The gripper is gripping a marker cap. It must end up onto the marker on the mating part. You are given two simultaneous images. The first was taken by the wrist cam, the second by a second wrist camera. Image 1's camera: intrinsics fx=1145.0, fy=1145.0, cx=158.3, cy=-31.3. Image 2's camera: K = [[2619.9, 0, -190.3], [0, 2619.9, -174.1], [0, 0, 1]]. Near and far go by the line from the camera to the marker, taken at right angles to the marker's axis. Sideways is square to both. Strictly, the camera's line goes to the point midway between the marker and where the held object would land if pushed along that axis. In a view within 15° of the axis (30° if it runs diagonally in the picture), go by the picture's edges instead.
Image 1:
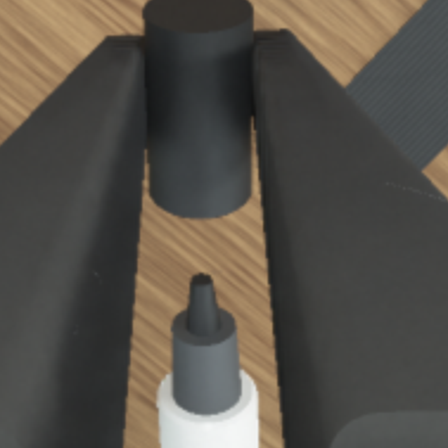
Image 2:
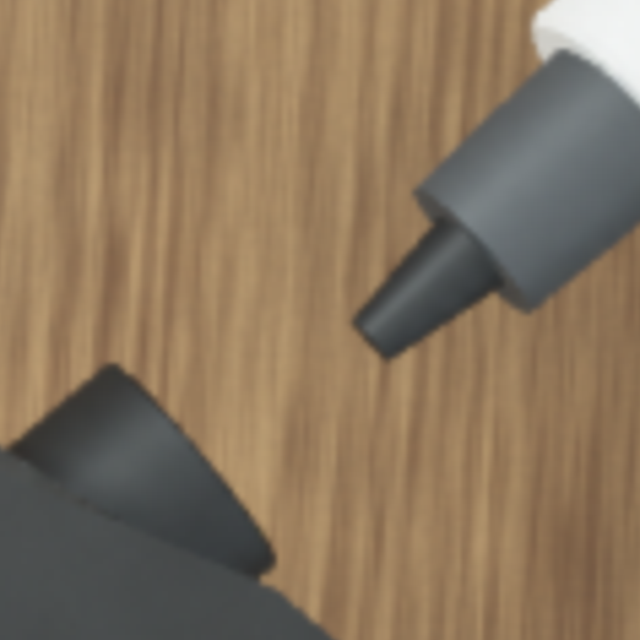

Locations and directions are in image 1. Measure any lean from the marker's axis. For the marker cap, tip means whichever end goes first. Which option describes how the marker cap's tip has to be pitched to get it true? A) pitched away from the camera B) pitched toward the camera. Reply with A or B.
B
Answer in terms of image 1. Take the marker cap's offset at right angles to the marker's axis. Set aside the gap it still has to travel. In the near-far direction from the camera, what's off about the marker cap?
It's too far from the camera.
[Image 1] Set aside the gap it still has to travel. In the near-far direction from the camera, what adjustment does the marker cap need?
Move it nearer the camera.
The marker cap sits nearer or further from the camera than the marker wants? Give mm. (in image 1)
Further, 4.7 mm.
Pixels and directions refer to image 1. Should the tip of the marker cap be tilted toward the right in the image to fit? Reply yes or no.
yes
